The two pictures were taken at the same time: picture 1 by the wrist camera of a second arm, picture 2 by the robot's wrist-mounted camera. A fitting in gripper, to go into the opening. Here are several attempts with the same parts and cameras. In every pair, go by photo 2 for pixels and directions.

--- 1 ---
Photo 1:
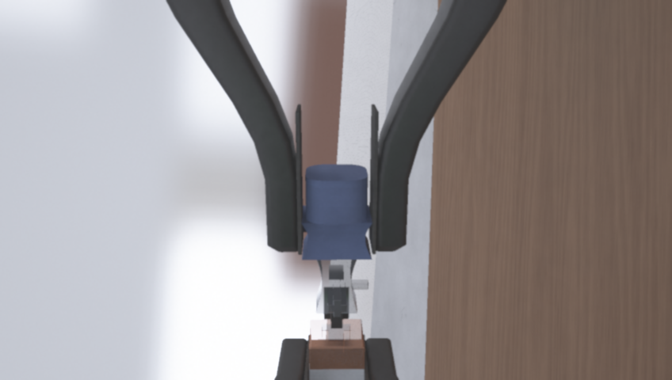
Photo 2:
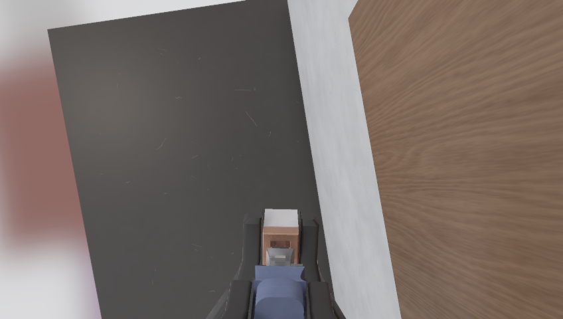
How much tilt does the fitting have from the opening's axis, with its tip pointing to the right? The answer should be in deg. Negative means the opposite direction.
0
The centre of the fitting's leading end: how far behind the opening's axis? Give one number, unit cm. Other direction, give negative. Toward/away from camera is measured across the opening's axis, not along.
0.00

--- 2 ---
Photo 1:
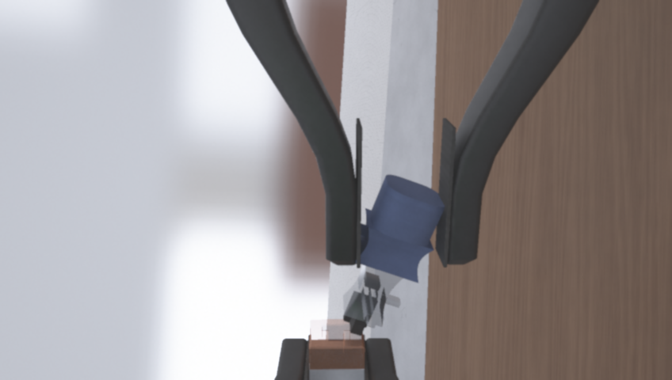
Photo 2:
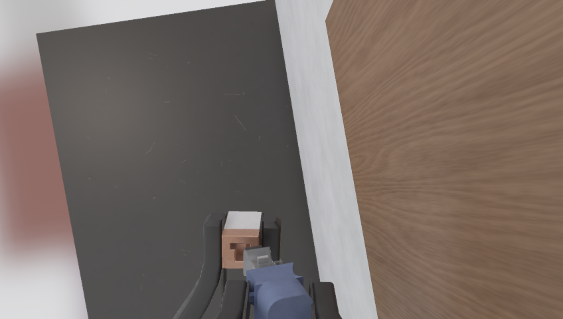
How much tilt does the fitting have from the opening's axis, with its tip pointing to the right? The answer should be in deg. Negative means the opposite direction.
-20
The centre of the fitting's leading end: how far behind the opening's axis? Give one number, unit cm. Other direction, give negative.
-0.09
